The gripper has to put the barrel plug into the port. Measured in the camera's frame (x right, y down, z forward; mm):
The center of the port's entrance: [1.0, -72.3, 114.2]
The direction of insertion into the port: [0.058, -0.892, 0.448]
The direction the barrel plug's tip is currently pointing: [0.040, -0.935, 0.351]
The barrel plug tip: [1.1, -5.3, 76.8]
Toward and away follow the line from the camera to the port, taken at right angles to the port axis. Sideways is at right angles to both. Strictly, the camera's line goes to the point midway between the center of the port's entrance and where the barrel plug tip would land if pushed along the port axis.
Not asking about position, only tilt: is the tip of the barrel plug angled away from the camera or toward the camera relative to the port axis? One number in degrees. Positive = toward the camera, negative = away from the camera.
6.1
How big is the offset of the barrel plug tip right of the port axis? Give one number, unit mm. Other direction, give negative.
4
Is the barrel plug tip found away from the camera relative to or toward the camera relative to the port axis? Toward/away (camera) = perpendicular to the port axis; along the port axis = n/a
toward
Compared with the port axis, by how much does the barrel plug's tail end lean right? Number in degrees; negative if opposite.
1.3
